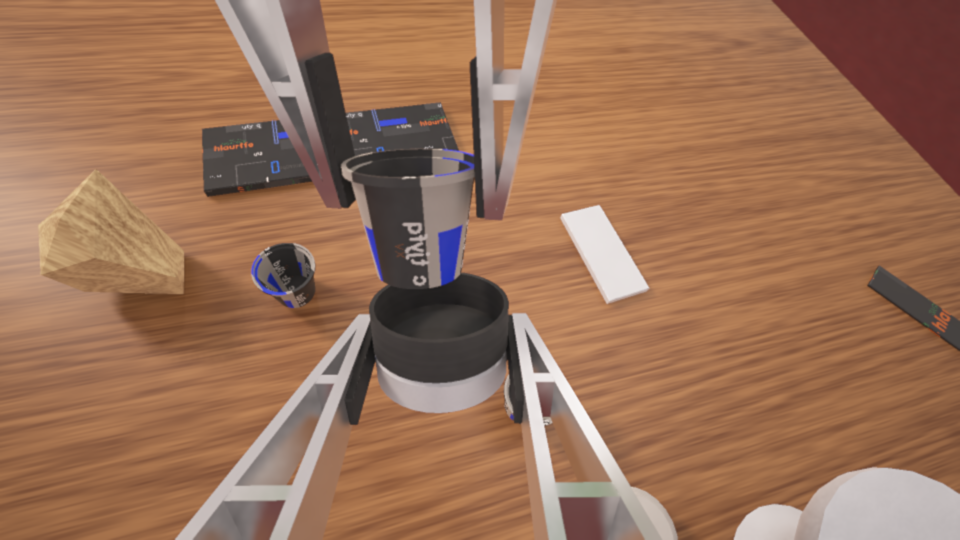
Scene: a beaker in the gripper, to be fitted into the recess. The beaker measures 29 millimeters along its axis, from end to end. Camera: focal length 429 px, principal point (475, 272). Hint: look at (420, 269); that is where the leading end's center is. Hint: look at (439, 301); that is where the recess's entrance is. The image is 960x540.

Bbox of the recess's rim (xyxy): [374, 273, 503, 339]
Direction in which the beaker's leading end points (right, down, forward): [0.00, 0.90, 0.44]
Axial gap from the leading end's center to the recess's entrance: 10.2 mm
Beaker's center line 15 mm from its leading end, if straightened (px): (416, 216)
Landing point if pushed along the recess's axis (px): (422, 301)
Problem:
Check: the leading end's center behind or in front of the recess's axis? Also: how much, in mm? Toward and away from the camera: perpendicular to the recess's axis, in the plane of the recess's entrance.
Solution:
Behind, 0.8 mm
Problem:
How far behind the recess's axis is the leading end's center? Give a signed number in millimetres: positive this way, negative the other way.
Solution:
0.8
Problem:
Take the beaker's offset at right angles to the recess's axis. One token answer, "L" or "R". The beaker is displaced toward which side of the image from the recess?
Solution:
L
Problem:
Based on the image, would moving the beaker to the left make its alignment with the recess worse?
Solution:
Yes
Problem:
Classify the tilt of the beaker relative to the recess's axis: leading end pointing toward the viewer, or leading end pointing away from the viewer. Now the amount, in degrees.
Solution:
0°
